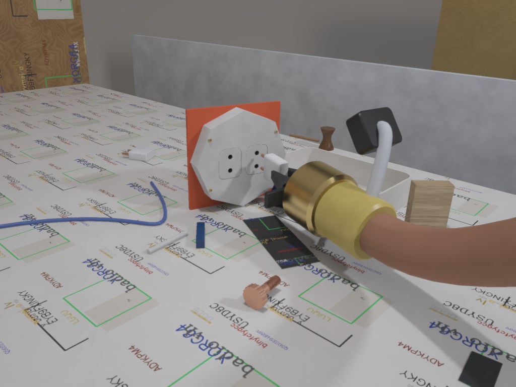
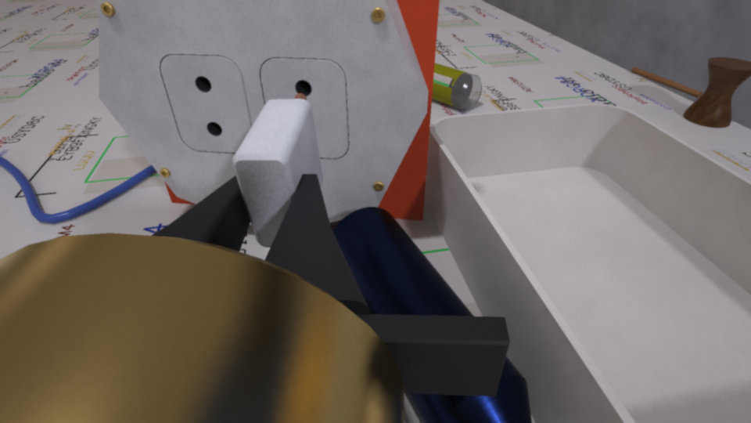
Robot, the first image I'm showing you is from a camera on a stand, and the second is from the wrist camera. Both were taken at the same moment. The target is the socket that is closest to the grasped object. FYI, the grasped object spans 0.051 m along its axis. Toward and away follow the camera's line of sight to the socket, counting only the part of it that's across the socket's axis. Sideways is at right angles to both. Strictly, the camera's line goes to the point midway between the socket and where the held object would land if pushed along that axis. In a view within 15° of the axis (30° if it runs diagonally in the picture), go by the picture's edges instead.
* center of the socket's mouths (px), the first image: [256, 159]
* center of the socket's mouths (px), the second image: [306, 111]
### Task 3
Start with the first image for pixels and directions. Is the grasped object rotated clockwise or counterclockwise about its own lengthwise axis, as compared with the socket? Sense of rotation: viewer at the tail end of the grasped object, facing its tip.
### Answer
counterclockwise
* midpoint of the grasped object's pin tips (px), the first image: [261, 161]
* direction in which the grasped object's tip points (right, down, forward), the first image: [-0.54, -0.39, 0.75]
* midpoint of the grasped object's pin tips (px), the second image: [305, 122]
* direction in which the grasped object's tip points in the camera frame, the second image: [0.07, -0.64, 0.77]
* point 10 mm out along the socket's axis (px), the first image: [260, 161]
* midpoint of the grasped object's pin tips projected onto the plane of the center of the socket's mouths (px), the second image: [311, 111]
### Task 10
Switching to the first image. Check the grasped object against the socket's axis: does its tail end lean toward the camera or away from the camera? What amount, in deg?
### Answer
away, 5°
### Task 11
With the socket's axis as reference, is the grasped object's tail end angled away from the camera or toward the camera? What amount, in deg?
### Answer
away, 5°
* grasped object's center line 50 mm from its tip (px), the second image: [271, 205]
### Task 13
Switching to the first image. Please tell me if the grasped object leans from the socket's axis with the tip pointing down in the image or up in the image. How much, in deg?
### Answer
up, 1°
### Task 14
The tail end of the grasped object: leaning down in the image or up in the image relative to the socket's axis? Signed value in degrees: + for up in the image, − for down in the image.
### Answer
-1
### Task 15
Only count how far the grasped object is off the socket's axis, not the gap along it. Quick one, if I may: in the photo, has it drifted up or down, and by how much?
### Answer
Up, 1.3 mm
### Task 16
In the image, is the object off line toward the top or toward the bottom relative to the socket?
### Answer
Toward the top
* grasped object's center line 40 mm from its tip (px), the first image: [278, 171]
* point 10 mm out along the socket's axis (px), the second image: [299, 122]
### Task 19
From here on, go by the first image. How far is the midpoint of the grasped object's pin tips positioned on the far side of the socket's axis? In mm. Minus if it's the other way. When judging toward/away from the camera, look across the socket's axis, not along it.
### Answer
1.7
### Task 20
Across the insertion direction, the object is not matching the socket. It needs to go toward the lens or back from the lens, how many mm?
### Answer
Toward the lens, 1.7 mm.
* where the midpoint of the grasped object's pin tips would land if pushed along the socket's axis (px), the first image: [258, 159]
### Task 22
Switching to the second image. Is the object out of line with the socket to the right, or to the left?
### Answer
right
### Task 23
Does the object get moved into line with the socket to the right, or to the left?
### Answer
left
